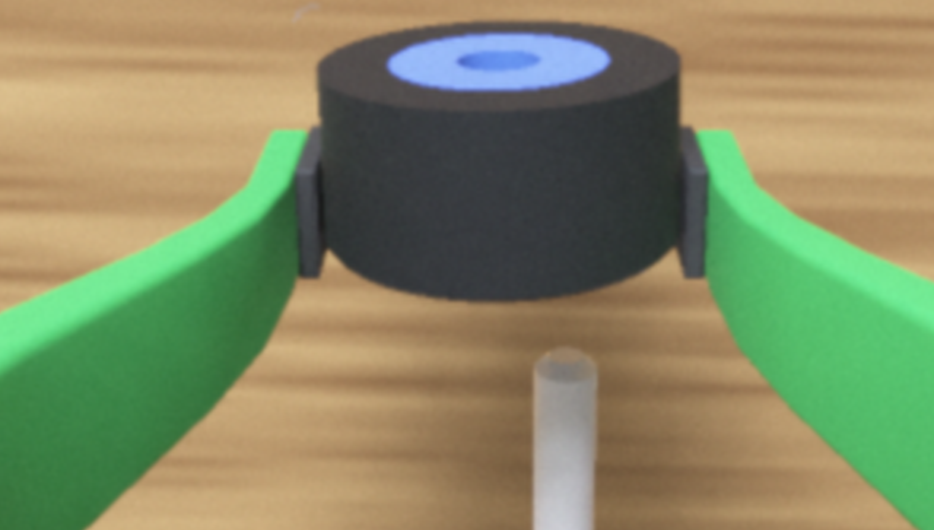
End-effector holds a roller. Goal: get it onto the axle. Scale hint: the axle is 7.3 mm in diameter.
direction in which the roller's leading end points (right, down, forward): [0.03, 0.96, 0.28]

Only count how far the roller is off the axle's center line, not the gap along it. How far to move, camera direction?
9.2 mm away from the camera.

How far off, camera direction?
9.2 mm too close to the camera.

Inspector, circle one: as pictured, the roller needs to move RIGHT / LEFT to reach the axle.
Right

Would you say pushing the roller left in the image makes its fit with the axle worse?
Yes

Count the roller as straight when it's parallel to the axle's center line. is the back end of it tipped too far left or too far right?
left

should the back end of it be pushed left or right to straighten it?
right

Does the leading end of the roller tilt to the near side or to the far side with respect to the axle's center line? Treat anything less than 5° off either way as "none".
none

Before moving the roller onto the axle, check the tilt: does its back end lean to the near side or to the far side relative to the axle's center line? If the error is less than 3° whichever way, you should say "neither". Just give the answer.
neither
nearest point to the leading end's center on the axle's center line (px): x=568, y=203
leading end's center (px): x=503, y=235
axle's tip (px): x=565, y=355
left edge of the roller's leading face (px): x=328, y=237
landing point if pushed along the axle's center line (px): x=503, y=393
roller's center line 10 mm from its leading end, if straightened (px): x=503, y=147
